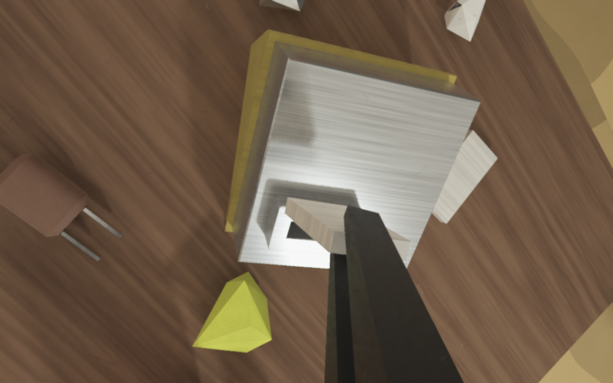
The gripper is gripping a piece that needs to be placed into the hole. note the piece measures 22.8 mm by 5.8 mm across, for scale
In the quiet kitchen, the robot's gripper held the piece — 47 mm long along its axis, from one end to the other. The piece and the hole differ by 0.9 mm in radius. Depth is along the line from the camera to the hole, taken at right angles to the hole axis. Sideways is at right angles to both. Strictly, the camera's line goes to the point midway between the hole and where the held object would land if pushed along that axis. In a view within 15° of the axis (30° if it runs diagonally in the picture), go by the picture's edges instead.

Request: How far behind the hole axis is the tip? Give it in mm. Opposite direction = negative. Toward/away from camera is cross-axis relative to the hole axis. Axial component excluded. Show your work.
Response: Tip at [316, 209], hole at [318, 232]
Gap along the axis ≈ 12.9 mm
Pushed straight in, it lands at [307, 191]
Its miss has a component of 41.6 px toward the viewer
Scale that way ≈ 2.08 px/mm
Offset = 41.6 / 2.08 = 20.0 mm
So: -20.0

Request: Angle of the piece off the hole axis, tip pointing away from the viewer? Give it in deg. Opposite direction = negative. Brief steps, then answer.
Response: Tip at [316, 209]
20 mm back along its center line: [335, 222]
If it were straight, that would be at [331, 241]
The difference has a component of 13.6 px toward the viewer
At about 2.46 px/mm, that's 13.6 / 2.46 = 5.5 mm
Its tail end leans asin(5.5 / 20) = 16° that way, so its tip points away from the viewer
So: 16

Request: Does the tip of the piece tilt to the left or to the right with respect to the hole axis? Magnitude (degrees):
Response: left, 11°
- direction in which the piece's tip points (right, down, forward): [-0.29, -0.17, 0.94]
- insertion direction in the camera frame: [-0.23, -0.49, 0.84]
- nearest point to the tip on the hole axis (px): [326, 251]
